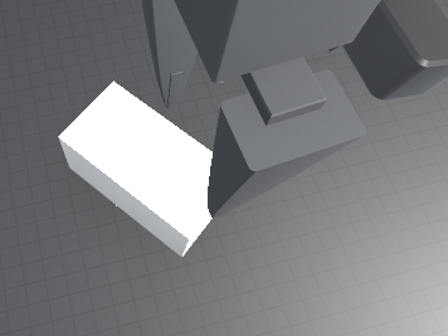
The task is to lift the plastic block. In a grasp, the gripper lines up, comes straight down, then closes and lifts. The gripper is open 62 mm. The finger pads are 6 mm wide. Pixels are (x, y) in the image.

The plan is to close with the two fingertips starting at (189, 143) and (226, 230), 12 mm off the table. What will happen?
It slips out as the fingers close.
